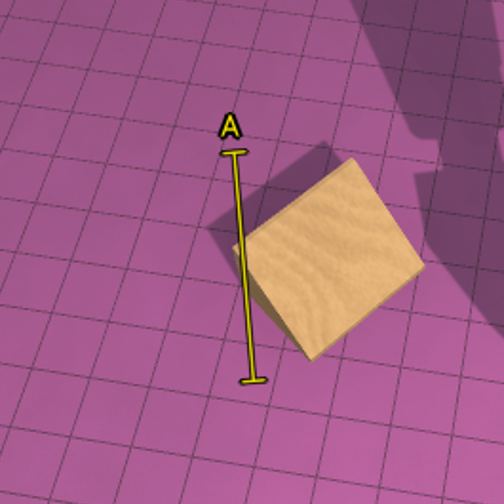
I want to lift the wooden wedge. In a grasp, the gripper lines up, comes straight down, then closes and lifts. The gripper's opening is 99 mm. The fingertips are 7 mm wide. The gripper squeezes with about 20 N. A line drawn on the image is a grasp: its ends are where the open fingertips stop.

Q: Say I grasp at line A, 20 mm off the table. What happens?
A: It slips out as the fingers close.
